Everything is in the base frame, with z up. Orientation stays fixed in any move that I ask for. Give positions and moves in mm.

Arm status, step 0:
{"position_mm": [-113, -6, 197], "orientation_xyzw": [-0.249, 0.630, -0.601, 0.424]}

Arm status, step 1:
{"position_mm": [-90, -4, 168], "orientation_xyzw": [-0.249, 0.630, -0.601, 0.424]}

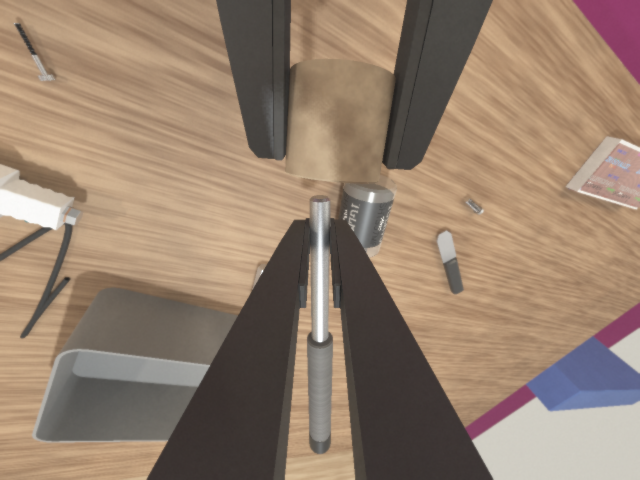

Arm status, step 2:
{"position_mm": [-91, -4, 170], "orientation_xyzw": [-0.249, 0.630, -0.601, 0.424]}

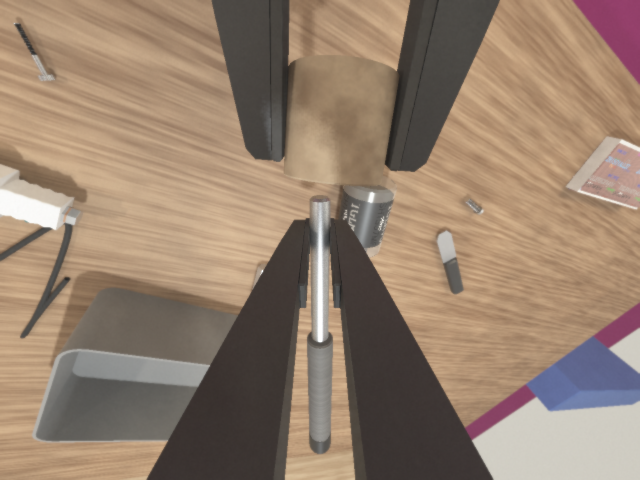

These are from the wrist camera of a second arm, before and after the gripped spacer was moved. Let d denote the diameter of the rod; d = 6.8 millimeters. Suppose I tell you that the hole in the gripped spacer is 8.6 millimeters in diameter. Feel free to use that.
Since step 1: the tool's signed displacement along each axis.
[-1, 0, 2]
